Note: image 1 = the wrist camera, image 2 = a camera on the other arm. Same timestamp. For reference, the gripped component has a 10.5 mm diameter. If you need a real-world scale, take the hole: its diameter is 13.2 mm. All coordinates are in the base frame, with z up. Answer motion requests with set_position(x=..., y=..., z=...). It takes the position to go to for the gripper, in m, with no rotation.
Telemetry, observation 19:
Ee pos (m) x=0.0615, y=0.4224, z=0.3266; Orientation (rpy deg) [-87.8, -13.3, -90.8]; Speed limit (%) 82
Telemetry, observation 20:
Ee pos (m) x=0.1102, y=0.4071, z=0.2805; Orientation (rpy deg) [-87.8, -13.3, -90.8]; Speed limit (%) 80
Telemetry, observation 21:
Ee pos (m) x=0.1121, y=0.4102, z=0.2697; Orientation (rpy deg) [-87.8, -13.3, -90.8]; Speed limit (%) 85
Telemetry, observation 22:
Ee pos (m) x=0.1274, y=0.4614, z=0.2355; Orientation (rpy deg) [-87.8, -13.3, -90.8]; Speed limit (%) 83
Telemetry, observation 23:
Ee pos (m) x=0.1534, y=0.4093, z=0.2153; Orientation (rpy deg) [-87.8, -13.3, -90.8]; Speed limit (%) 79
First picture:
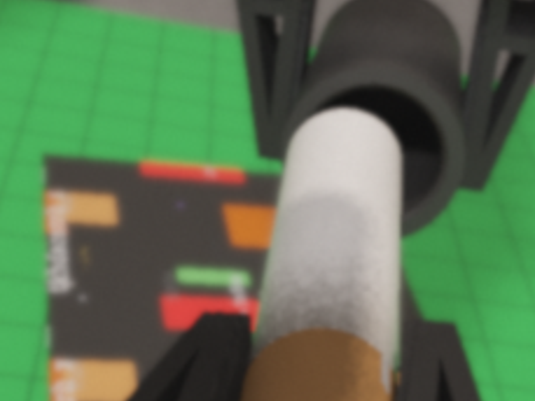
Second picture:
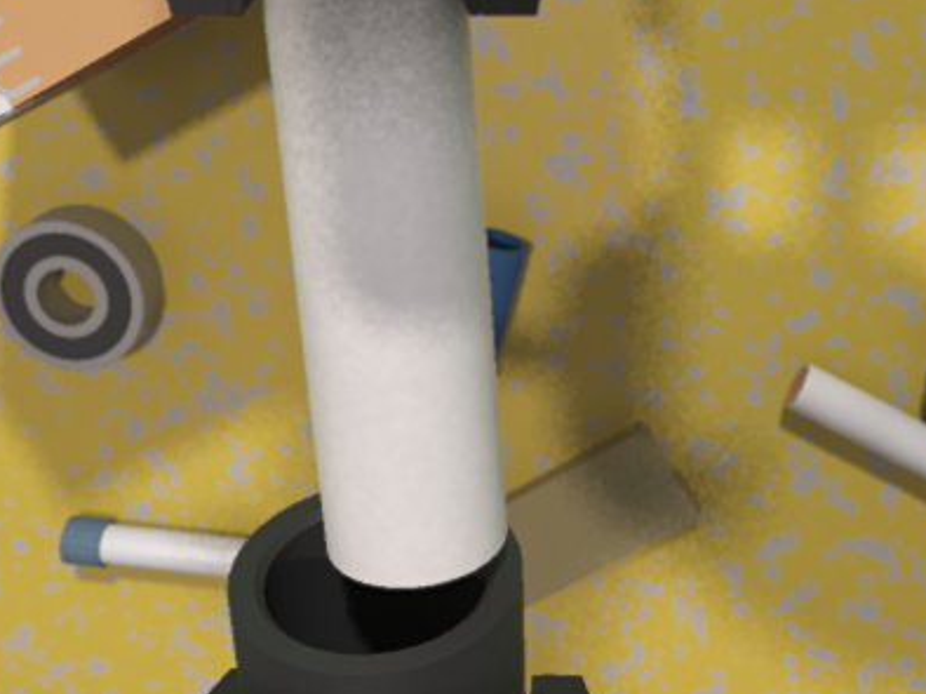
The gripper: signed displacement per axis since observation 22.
x=0.0260, y=-0.0521, z=-0.0202

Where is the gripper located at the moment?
x=0.1534, y=0.4093, z=0.2153

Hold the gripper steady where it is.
set_position(x=0.1534, y=0.4093, z=0.2153)
